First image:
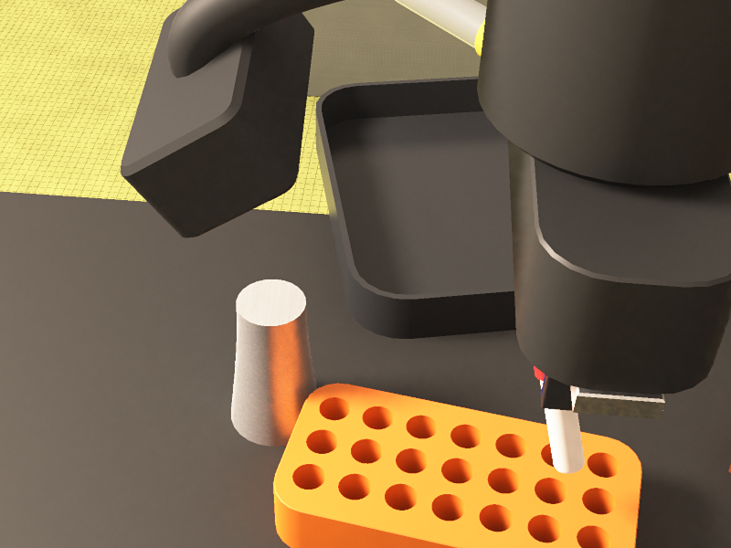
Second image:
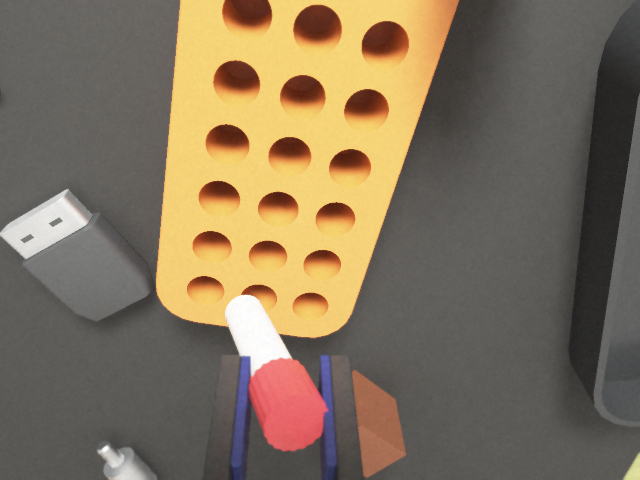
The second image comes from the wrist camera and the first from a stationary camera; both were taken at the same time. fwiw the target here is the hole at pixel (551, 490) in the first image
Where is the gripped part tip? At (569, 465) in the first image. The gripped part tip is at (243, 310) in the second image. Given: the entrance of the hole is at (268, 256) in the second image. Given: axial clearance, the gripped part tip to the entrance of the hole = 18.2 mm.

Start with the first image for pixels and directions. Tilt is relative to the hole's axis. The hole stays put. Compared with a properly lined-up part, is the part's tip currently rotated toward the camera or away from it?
The tip is rotated 13° toward the camera.
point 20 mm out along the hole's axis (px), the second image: (264, 307)
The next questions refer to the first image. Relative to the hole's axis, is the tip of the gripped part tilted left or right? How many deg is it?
right, 17°
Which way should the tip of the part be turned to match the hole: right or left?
Left
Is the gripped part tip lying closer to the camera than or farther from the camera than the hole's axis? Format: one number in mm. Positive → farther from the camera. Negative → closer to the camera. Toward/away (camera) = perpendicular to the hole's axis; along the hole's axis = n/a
-4
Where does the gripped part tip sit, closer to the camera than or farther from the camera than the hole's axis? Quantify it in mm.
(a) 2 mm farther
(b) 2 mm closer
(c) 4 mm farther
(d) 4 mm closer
d
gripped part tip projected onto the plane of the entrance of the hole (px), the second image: (248, 264)
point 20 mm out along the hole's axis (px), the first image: (560, 447)
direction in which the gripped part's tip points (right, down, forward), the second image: [-0.33, -0.32, 0.89]
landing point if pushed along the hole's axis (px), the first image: (560, 505)
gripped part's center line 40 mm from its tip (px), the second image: (292, 413)
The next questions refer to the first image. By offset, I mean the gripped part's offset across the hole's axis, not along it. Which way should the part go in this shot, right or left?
It should go left.
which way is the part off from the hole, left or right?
right
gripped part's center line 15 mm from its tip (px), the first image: (562, 420)
